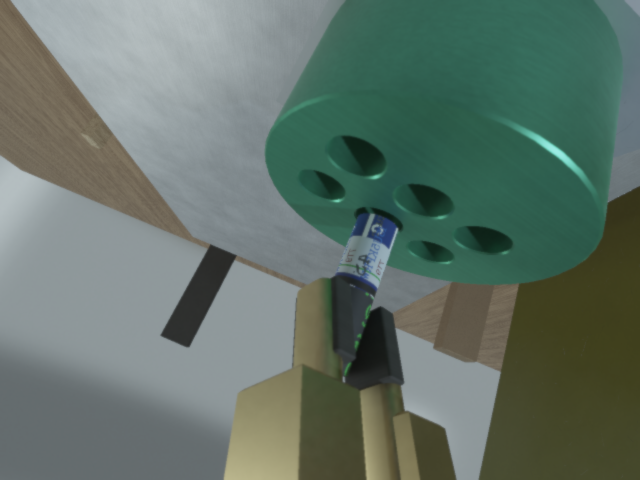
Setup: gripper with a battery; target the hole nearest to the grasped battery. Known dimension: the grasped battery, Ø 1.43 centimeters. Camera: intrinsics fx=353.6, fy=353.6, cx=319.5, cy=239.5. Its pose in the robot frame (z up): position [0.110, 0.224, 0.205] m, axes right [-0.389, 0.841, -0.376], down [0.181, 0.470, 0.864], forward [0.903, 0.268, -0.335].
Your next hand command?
It's lined up and straight, so guide it straight in.
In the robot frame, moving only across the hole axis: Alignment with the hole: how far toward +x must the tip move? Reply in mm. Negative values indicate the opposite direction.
-0.1
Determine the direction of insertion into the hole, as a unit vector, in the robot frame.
[0.00, 0.00, -1.00]
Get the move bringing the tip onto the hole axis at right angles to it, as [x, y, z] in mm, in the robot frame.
[-0.1, -0.2, 0.0]
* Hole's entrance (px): (378, 221)
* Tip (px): (377, 223)
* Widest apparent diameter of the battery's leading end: 42 px
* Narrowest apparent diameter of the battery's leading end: 18 px
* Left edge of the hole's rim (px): (355, 213)
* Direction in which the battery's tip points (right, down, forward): [0.37, -0.87, 0.33]
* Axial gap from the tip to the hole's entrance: 0.9 mm
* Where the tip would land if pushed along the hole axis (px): (378, 221)
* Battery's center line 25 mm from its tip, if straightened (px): (352, 290)
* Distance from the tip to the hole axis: 0.2 mm
